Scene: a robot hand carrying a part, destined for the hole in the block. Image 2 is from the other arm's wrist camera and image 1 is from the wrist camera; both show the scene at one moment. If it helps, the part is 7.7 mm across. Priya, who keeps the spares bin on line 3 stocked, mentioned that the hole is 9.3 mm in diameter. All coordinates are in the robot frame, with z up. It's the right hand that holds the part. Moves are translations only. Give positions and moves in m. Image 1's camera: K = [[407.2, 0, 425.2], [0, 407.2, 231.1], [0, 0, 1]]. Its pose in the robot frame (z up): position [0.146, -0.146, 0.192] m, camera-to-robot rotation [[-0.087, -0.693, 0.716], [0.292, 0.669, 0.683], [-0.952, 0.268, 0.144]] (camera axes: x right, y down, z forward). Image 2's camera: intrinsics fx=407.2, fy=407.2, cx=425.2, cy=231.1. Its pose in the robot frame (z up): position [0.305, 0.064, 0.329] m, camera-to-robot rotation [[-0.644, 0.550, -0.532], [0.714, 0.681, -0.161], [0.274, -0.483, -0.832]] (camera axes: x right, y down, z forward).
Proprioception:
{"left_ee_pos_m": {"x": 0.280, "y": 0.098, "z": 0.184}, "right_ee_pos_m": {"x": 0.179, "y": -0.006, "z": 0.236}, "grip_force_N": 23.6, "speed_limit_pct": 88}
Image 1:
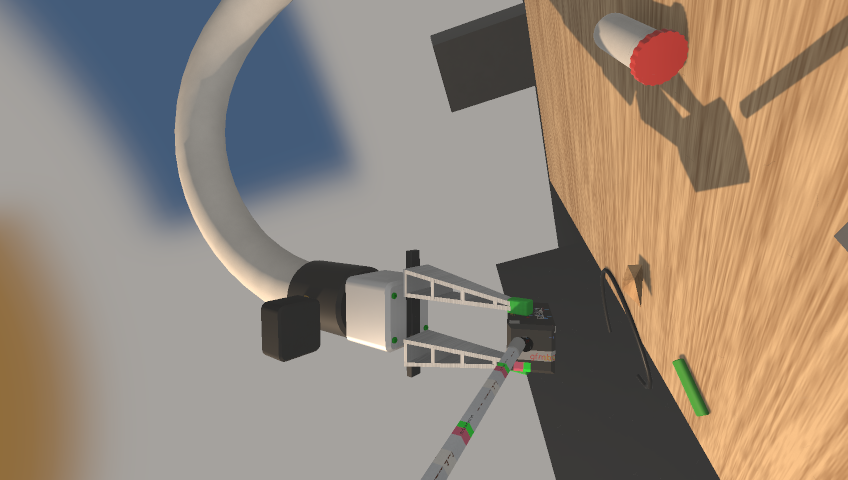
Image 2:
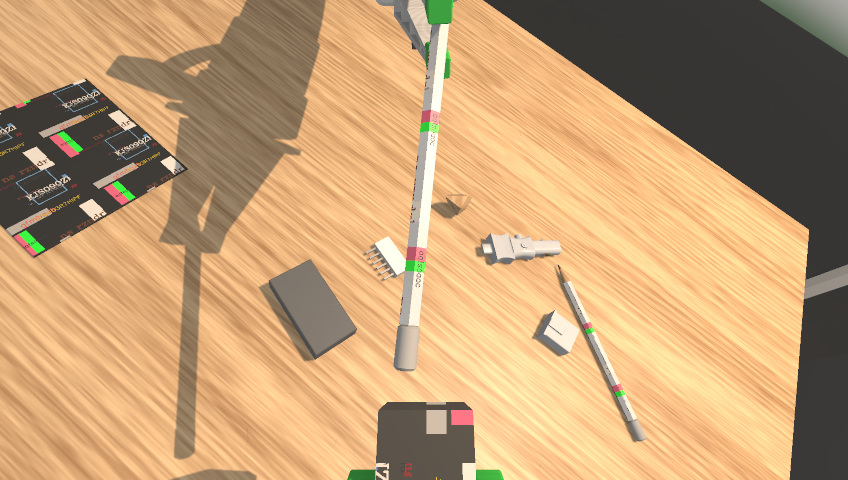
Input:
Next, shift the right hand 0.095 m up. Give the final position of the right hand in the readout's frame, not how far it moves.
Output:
{"x": 0.179, "y": -0.006, "z": 0.331}
